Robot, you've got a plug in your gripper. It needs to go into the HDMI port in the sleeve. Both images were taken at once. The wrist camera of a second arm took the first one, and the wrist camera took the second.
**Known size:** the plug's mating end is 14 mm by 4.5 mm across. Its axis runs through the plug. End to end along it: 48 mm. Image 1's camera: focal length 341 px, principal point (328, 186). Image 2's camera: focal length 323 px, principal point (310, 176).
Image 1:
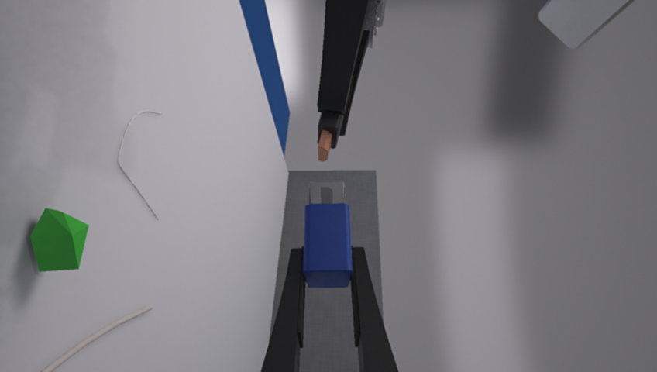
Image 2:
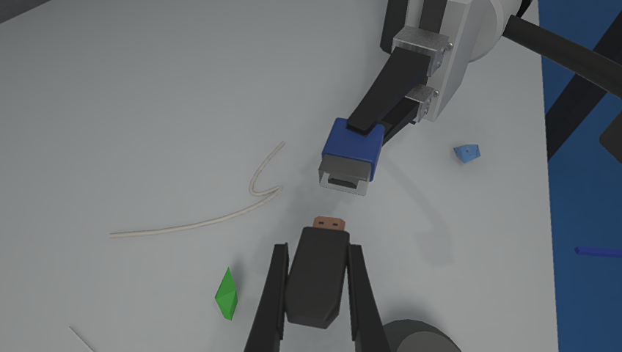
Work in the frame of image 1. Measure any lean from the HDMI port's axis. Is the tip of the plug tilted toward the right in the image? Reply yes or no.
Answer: no

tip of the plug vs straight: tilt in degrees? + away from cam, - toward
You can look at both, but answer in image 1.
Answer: +7°

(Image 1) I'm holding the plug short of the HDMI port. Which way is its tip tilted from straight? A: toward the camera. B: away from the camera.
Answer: B
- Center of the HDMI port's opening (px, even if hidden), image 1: (326, 195)
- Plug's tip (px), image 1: (322, 155)
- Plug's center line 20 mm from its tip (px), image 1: (332, 118)
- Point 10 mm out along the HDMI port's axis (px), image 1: (326, 174)
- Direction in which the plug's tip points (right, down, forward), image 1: [-0.22, 0.91, -0.35]
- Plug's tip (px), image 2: (329, 220)
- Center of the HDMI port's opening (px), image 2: (341, 183)
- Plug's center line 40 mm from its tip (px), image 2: (311, 301)
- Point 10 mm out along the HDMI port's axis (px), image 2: (336, 199)
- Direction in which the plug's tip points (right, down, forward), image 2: [0.21, -0.61, 0.76]
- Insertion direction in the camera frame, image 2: [0.32, -0.76, 0.56]
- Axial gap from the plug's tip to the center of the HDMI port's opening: 20 mm
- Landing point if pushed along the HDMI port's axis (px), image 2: (341, 185)
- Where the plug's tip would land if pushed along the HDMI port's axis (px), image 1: (322, 195)
